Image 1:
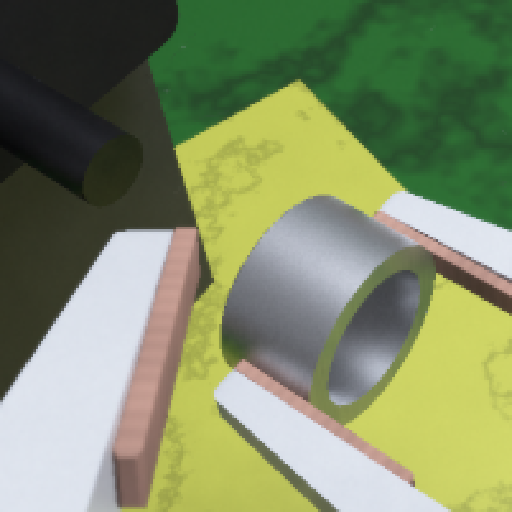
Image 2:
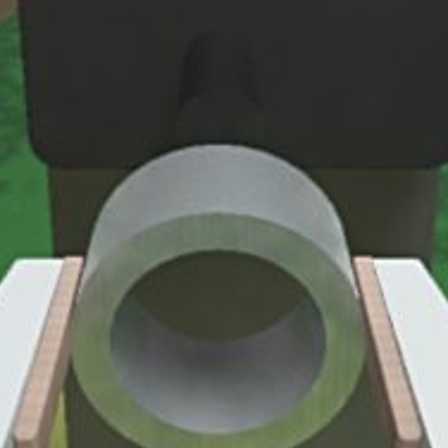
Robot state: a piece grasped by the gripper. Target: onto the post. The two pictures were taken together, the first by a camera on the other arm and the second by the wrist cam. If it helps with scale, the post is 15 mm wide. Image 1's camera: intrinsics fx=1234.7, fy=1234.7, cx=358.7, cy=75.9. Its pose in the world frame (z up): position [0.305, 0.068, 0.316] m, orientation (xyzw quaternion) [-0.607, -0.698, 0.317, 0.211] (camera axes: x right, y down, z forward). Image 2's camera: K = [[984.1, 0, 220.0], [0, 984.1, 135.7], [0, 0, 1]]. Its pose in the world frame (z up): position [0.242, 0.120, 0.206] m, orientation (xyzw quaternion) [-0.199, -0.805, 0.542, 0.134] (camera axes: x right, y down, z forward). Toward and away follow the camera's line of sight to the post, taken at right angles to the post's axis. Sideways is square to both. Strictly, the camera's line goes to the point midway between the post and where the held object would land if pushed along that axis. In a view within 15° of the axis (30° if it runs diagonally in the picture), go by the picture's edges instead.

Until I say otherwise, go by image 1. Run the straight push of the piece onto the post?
Yes. It's lined up and straight, so slide it straight on.
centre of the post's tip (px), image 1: (113,170)
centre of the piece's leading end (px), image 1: (286,283)
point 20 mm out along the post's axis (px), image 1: (190,218)
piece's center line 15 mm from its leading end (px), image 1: (355,325)
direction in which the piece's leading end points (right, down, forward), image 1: [-0.79, -0.39, 0.48]
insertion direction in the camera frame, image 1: [-0.79, -0.39, 0.48]
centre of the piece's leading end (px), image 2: (218,262)
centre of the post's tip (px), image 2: (219,130)
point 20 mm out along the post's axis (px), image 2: (219,178)
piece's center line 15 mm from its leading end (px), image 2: (218,324)
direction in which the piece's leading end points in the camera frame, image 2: [0.00, -0.38, 0.93]
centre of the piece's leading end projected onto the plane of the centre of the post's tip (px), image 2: (218,140)
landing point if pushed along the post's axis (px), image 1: (115,177)
